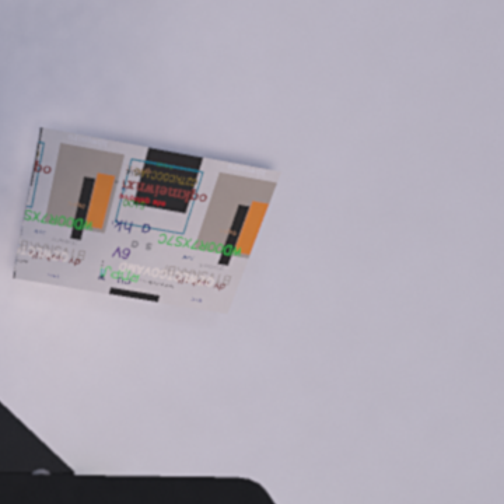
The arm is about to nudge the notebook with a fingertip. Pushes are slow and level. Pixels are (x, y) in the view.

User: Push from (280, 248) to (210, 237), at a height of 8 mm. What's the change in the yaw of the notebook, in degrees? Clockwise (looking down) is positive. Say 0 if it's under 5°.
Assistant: 0

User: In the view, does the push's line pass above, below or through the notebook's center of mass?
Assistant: Through it

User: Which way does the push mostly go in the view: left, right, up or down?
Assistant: left
